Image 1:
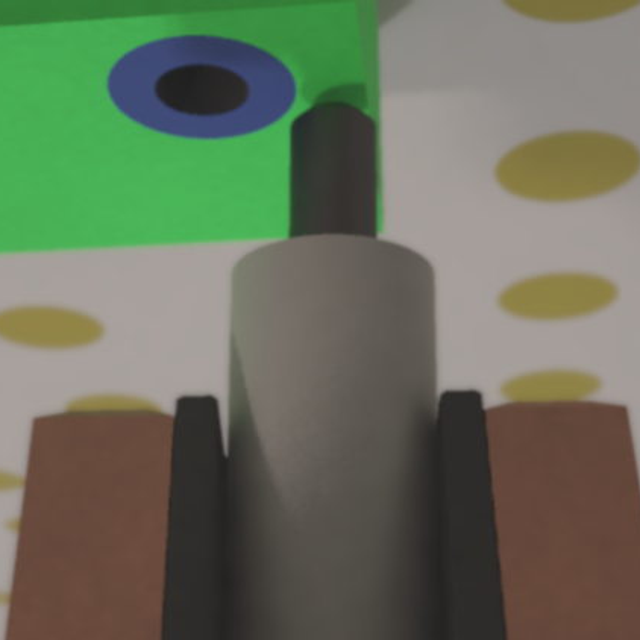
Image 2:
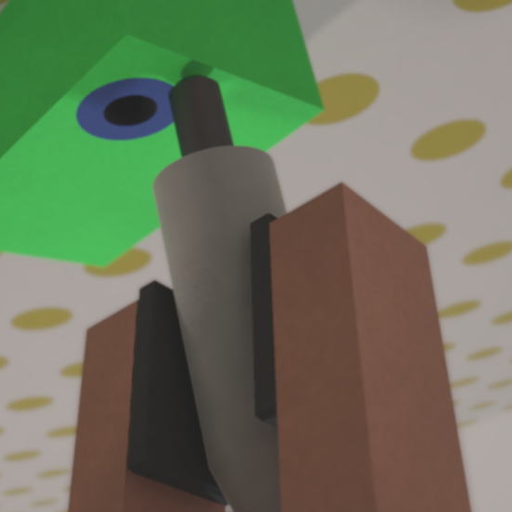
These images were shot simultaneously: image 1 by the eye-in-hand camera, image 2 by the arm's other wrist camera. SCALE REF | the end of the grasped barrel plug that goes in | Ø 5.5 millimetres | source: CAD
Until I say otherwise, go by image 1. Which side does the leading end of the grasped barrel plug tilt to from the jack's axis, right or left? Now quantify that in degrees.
1 deg right
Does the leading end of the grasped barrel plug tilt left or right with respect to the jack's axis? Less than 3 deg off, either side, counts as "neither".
neither
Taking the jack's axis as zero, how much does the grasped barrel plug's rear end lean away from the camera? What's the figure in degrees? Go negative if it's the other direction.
1
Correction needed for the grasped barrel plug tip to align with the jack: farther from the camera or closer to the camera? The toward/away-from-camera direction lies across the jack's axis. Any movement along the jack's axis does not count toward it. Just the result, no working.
closer
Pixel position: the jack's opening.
(202, 90)
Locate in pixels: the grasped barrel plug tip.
(333, 117)
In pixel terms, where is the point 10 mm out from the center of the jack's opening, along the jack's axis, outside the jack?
(199, 234)
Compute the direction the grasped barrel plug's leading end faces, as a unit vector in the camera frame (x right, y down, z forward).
[0.01, -0.96, 0.29]
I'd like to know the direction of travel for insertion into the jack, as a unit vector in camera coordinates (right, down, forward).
[-0.01, -0.95, 0.31]
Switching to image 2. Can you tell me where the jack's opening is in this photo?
(130, 110)
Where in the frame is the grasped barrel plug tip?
(192, 85)
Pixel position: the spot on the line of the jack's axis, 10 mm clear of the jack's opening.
(145, 190)
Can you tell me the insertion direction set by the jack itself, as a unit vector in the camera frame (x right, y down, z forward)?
[-0.20, -0.91, 0.37]
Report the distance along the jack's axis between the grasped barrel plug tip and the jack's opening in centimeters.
0.1 cm
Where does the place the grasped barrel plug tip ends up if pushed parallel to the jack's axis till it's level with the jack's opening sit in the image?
(190, 74)
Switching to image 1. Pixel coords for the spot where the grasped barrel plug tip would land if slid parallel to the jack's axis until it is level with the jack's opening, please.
(333, 98)
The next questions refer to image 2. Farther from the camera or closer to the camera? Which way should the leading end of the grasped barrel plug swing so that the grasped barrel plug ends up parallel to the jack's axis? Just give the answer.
farther
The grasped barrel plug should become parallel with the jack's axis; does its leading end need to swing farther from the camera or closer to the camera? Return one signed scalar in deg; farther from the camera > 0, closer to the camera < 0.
2
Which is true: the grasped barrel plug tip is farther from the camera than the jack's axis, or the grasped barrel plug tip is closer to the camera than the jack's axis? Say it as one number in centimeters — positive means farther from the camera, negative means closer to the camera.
-0.4
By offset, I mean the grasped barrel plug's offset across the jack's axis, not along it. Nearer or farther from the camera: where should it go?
farther
